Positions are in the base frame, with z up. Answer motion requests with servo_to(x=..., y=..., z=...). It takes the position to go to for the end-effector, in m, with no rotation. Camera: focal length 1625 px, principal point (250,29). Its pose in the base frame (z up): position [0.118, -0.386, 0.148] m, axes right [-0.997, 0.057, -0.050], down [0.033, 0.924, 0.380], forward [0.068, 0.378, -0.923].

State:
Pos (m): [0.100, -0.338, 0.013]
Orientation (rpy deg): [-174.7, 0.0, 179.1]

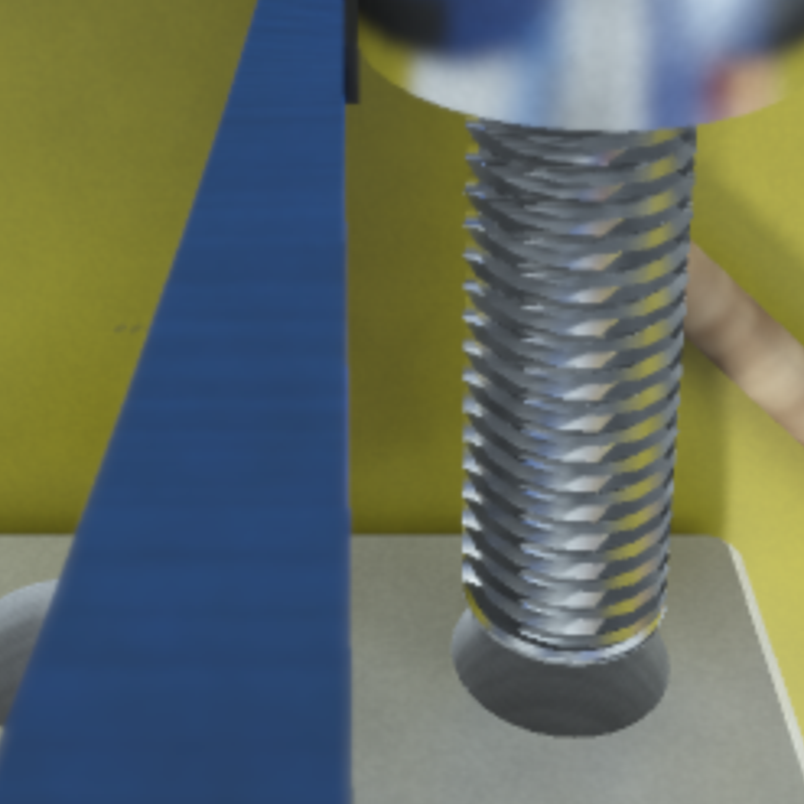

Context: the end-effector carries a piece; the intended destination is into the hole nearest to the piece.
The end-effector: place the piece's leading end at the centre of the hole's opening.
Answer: servo_to(x=0.100, y=-0.330, z=0.012)
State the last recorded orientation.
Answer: [-174.7, 0.0, 179.1]
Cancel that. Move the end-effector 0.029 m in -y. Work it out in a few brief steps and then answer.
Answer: Now at [0.100, -0.338, 0.013]
Move by [0.000, -0.029, 0.000]
x: 0.100 + 0.000 = 0.100
y: -0.338 - 0.029 = -0.367
z: 0.013 + 0.000 = 0.013
=> servo_to(x=0.100, y=-0.367, z=0.013)
